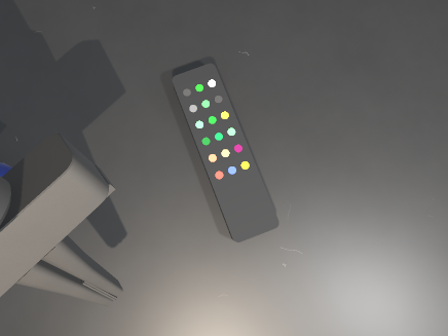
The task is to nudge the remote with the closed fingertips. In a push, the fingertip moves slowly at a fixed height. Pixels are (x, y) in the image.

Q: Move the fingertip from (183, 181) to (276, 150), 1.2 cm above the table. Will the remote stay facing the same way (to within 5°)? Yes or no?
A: No
